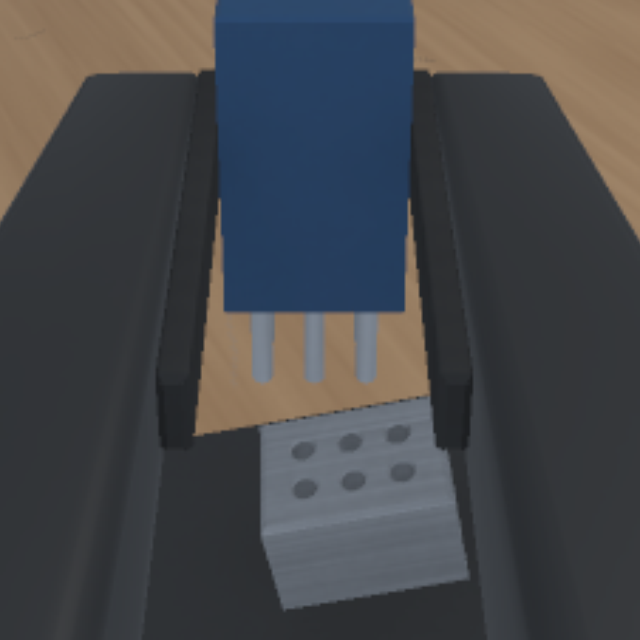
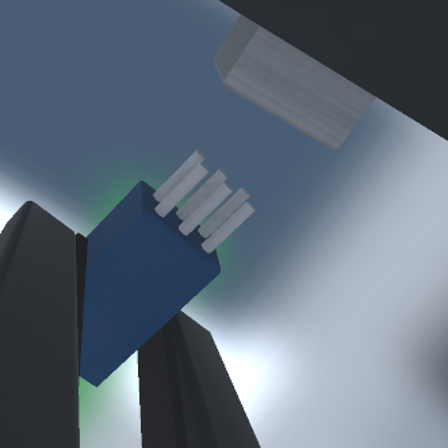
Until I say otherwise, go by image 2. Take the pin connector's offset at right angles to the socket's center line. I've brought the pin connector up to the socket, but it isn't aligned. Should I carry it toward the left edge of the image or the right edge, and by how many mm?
The left edge, 0.6 mm
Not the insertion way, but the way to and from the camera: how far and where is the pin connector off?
0.8 mm too far from the camera
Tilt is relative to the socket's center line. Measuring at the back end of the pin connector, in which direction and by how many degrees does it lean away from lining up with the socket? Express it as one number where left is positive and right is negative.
+11°
